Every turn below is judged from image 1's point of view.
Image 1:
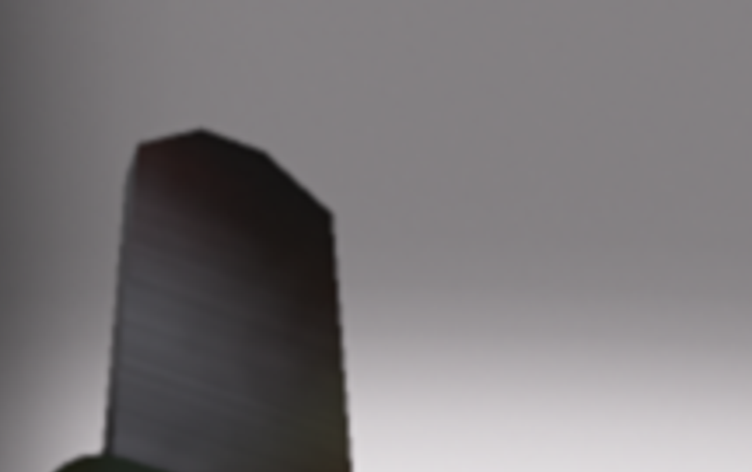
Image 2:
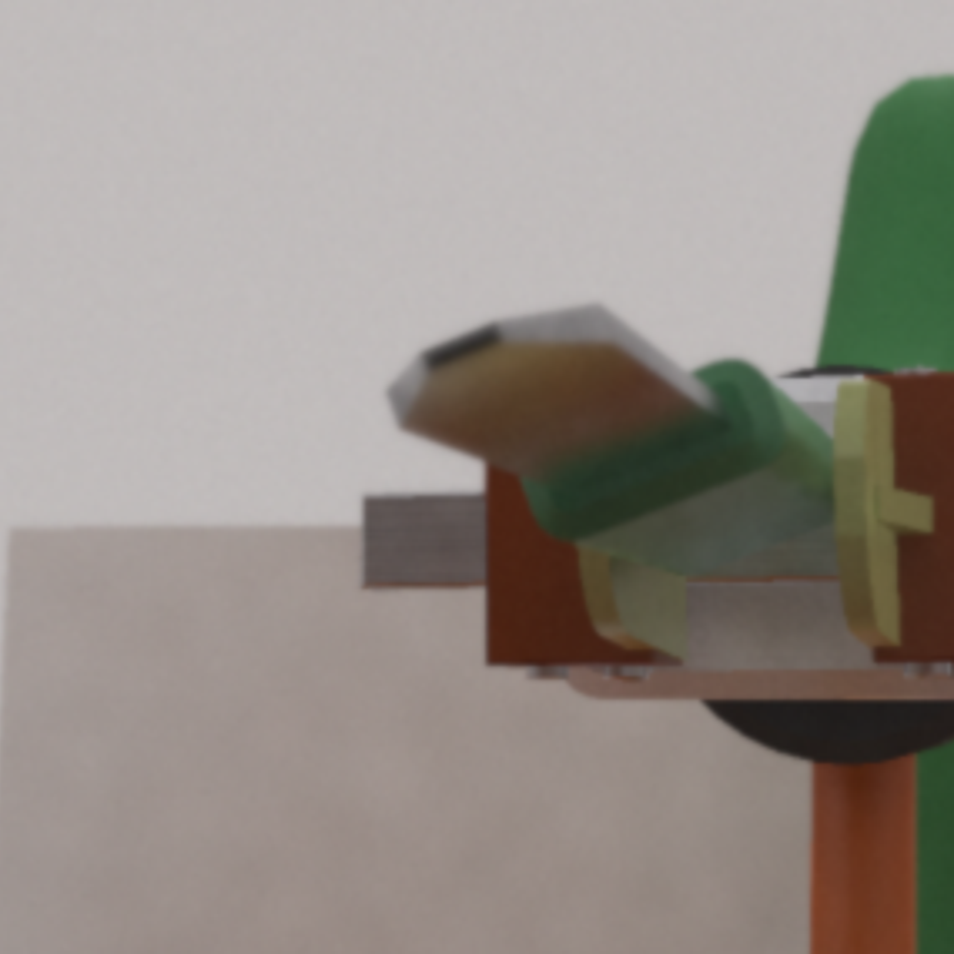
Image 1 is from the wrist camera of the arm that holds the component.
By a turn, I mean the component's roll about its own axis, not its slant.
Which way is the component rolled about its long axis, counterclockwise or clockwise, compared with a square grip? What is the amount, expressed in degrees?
20° clockwise

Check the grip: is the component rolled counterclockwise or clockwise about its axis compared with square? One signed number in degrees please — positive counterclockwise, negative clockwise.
-20

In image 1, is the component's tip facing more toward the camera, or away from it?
away
